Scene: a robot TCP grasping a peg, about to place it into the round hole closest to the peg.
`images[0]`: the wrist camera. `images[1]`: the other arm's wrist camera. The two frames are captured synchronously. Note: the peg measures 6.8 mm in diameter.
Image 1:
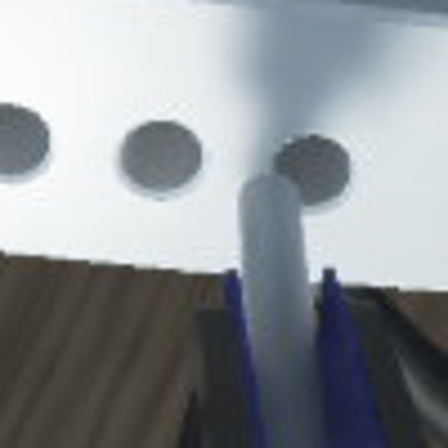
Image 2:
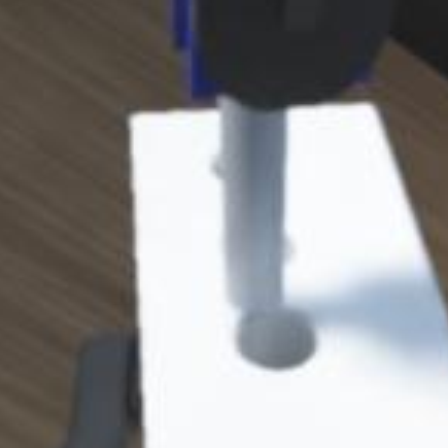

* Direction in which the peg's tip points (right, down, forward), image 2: [0.02, 0.73, 0.69]
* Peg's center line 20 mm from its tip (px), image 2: x=254, y=133
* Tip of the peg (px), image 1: x=268, y=199
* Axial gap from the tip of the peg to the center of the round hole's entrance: 2.5 mm
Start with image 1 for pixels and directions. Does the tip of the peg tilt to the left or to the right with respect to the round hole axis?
Right
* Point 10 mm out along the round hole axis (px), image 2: x=281, y=266
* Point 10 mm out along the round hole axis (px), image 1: x=323, y=224
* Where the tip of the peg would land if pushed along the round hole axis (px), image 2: x=253, y=310
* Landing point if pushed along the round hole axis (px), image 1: x=266, y=187
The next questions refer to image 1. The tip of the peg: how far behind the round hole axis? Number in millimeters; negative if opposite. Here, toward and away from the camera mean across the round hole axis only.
0.5
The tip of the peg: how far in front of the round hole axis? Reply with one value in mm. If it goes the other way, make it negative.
-0.5
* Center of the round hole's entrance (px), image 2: x=277, y=337
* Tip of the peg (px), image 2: x=253, y=293
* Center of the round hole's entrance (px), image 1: x=312, y=174
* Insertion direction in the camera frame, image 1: [0.02, -0.41, 0.91]
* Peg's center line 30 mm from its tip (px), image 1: x=283, y=381
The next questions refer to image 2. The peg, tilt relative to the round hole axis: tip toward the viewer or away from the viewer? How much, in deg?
Toward, 2 degrees
